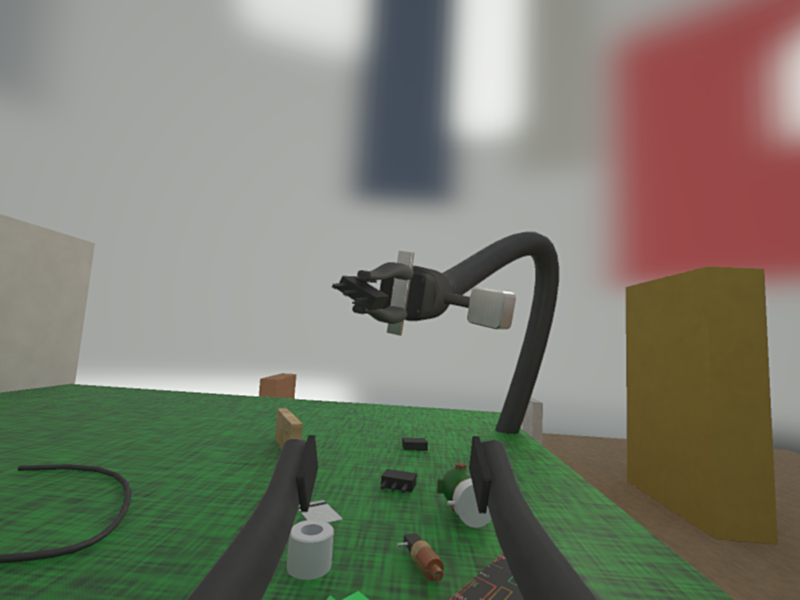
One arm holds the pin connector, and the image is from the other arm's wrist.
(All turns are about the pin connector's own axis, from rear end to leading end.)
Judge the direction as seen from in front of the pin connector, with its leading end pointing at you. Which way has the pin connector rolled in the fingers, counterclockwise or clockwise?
Clockwise
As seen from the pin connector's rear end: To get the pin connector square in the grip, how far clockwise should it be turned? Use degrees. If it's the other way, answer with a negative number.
+20
